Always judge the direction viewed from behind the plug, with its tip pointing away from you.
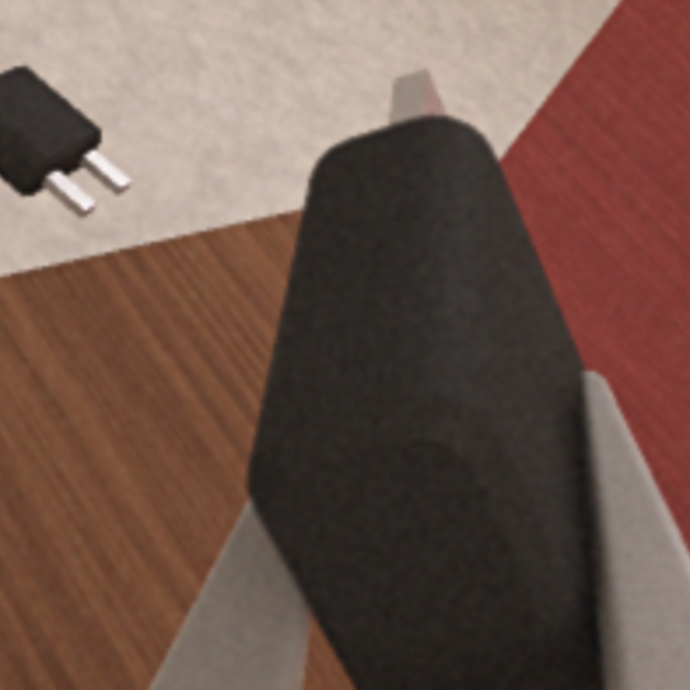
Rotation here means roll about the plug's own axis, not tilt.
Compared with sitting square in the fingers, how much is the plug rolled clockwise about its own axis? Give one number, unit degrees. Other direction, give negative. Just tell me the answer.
-21
